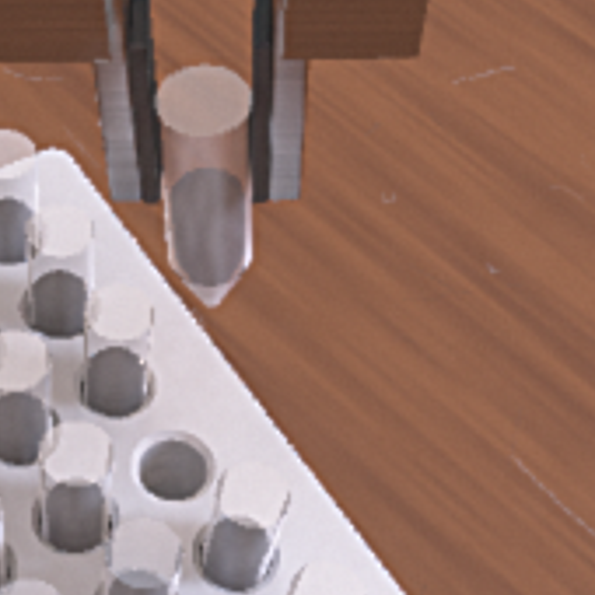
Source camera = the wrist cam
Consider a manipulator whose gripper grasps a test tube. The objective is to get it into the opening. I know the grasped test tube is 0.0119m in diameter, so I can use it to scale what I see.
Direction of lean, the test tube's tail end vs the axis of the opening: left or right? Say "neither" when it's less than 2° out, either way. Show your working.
Lower end at (211, 298)
30 mm back along its center line: (206, 158)
If it were straight, that would be at (235, 155)
The difference has a component of 28.9 px left
At about 7.69 px/mm, that's 28.9 / 7.69 = 3.8 mm
Its tail end leans asin(3.8 / 30) = 7° that way, so its lower end points right
So: Left
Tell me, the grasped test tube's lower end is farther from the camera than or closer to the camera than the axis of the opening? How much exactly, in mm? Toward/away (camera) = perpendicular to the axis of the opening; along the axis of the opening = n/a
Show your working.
Lower end at (211, 298), opening at (173, 466)
Gap along the axis ≈ 41.3 mm
Pushed straight in, it lands at (187, 437)
Its miss has a component of 30.3 px farther from the camera
Scale that way ≈ 4.75 px/mm
Offset = 30.3 / 4.75 = 6.4 mm
So: 6.4 mm farther
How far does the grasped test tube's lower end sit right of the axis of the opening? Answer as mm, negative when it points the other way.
1.6
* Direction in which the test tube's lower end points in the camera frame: [0.05, 0.46, 0.89]
